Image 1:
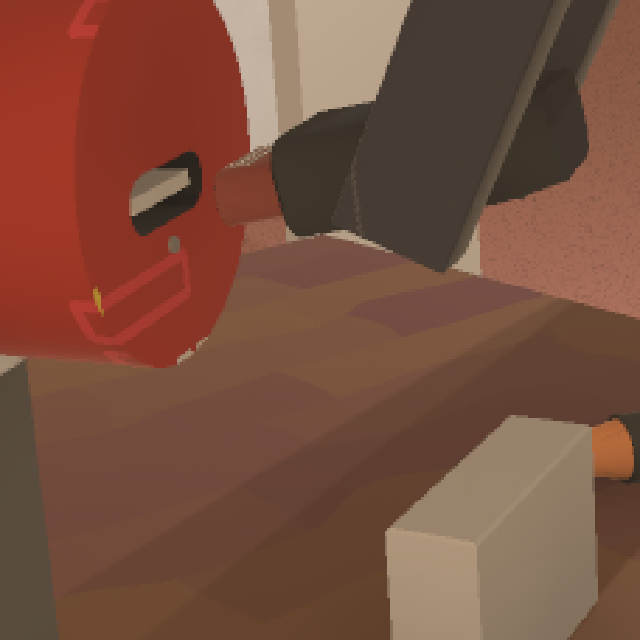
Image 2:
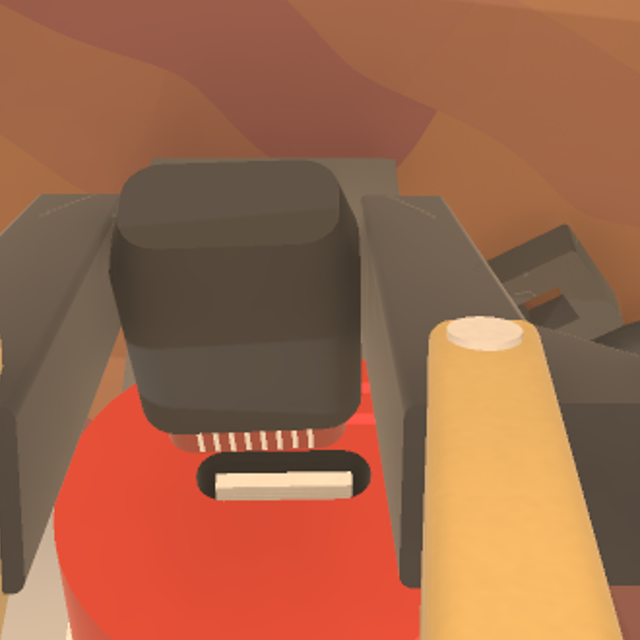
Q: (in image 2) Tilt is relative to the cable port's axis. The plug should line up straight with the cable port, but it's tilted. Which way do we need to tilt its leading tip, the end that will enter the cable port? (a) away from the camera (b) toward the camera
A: b

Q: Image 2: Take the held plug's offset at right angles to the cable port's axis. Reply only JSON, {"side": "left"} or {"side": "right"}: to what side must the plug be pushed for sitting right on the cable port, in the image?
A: {"side": "right"}

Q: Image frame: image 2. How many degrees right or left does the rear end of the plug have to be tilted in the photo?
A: 3.1° right.

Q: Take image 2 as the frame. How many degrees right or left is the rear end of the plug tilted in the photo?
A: 3.1° left.
